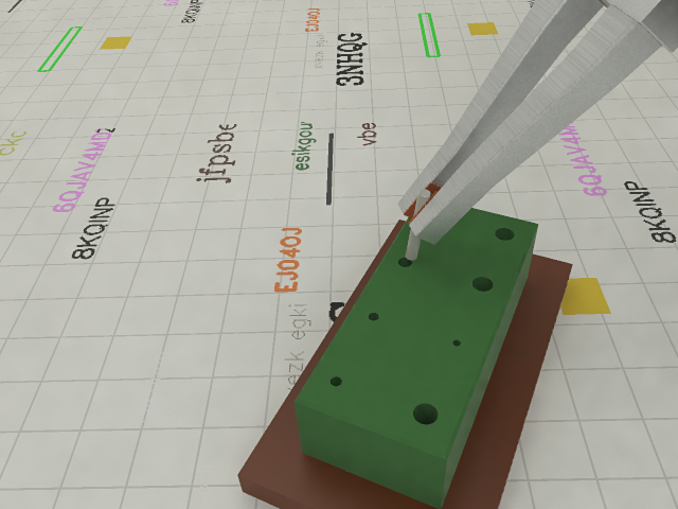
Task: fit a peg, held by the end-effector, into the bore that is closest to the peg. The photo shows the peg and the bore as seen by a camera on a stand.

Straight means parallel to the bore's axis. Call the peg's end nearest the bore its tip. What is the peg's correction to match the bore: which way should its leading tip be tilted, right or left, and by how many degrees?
Right, 7 degrees
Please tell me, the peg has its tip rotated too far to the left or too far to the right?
Too far to the left.
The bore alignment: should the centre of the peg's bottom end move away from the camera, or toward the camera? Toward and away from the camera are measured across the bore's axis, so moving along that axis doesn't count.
toward
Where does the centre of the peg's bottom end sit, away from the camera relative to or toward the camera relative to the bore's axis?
away
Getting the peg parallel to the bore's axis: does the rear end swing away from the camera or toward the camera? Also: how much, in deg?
0°
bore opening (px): (405, 262)
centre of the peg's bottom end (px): (411, 256)
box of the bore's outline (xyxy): [398, 257, 412, 267]
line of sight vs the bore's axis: 47°
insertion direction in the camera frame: [0.04, 0.73, 0.68]
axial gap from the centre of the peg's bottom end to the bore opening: 0.7 mm
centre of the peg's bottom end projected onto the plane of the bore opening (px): (411, 258)
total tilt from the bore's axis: 7°
